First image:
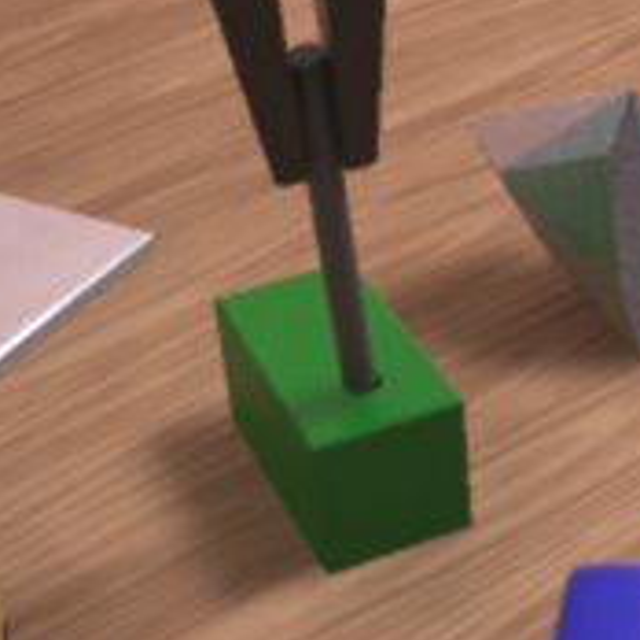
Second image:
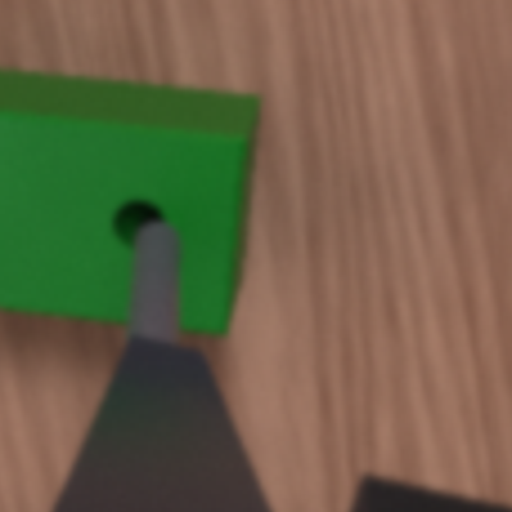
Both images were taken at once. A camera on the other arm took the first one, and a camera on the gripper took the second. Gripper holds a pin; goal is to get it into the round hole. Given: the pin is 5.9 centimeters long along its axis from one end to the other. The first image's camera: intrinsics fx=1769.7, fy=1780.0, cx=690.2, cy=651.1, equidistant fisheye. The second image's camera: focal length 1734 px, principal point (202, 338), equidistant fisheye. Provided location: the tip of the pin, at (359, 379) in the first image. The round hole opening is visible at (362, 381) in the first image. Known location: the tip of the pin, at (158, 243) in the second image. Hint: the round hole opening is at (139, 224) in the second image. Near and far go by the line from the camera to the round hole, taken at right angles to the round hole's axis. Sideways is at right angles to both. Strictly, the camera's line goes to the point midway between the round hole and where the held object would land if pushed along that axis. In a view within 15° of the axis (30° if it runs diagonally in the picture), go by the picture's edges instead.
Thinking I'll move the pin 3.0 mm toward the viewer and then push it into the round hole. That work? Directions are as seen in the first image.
Not yet. That move goes the wrong way. Tilt the pin's rear end 3 degrees to the right and 8 degrees away from the viewer, pivoting on its tip. Move the pin 3.0 mm away from the viewer. Then slide it straight in.
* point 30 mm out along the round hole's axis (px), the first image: (345, 213)
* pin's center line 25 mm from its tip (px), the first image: (337, 252)
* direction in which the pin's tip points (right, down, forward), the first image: [-0.01, 0.61, 0.79]
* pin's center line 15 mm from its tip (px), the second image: (154, 294)
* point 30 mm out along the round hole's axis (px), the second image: (99, 303)
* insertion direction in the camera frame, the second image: [0.10, -0.34, 0.94]
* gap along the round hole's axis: 2.6 mm
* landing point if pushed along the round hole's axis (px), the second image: (160, 237)
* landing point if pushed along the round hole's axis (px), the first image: (360, 392)
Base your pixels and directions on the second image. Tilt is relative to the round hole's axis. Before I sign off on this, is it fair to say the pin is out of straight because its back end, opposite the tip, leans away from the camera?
Yes
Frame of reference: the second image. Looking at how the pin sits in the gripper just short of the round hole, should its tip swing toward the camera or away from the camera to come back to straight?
Its tip should swing 3° away from the camera.
